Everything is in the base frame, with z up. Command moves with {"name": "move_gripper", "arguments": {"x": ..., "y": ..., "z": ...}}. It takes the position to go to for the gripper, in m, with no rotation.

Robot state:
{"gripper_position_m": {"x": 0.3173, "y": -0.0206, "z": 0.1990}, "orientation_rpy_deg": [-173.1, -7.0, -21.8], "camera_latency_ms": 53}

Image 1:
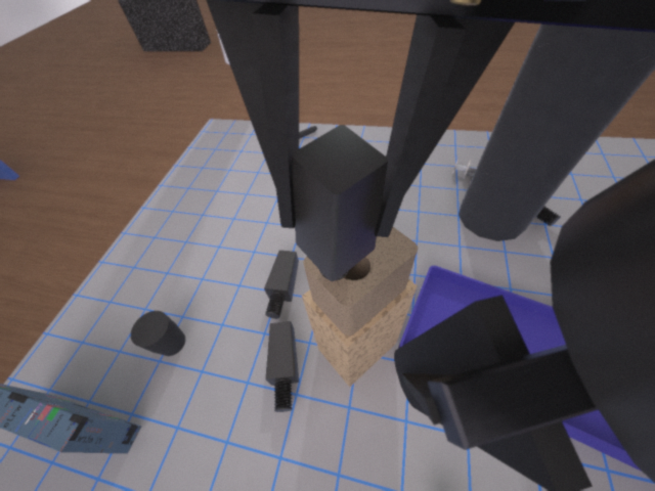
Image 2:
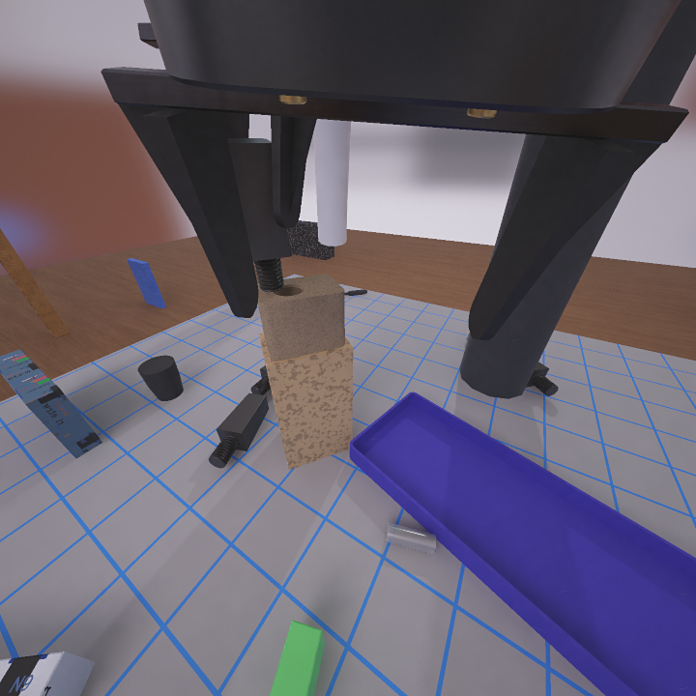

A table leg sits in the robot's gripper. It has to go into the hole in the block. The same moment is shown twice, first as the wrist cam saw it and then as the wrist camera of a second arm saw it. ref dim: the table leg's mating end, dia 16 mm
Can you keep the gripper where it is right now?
{"name": "move_gripper", "arguments": {"x": 0.3173, "y": -0.0206, "z": 0.1990}}
